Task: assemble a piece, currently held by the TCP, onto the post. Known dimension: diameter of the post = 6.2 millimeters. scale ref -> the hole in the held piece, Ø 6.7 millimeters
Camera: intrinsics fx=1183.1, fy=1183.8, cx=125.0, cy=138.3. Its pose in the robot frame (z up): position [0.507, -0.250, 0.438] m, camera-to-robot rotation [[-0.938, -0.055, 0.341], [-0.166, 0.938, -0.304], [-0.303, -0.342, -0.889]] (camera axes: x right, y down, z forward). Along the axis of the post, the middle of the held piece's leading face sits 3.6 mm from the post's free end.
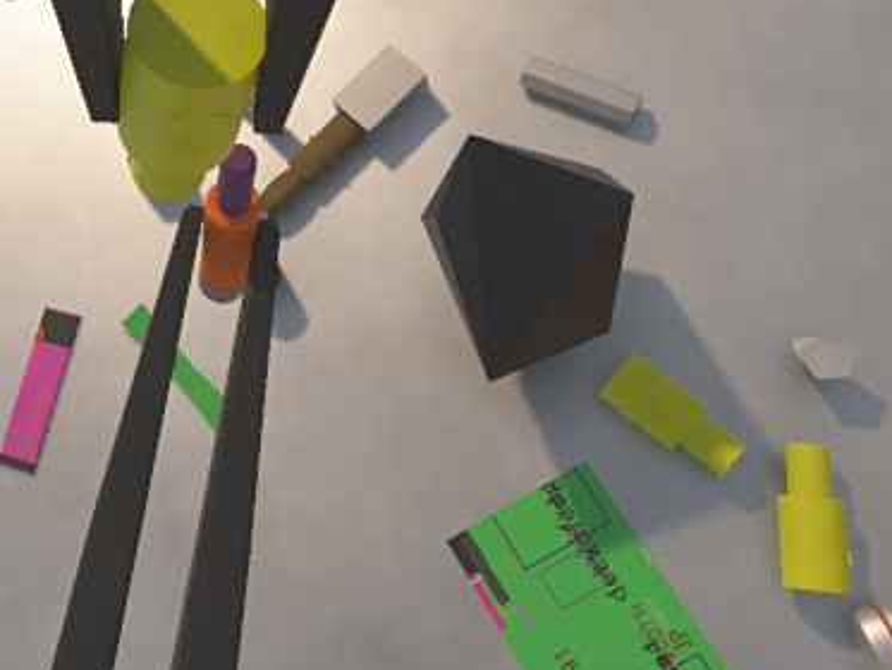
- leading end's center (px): [168, 167]
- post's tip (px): [238, 158]
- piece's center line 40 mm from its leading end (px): [195, 36]
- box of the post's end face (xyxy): [225, 146, 252, 171]
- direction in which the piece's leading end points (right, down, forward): [-0.06, 0.44, 0.89]
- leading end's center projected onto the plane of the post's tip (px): [168, 175]
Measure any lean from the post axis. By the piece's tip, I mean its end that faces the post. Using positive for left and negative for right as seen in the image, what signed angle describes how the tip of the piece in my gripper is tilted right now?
5°
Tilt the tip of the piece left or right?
Right
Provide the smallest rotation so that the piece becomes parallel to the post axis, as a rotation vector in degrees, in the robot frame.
[-5, 5, -1]
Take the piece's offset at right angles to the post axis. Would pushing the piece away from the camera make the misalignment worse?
No
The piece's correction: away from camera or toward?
Away from the camera.
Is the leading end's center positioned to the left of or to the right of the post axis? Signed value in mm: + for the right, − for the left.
-11.3
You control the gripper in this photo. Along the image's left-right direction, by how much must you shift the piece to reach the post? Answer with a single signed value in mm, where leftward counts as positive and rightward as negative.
-11.3 mm
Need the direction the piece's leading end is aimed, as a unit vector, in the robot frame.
[0.33, 0.15, -0.93]
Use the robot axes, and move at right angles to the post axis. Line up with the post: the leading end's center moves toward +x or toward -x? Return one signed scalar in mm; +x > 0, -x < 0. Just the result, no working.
-10.5
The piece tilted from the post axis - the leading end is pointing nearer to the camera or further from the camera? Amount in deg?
nearer, 5 deg
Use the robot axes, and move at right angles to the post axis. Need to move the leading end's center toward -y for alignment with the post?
yes
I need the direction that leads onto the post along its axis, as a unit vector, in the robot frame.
[0.26, 0.07, -0.96]
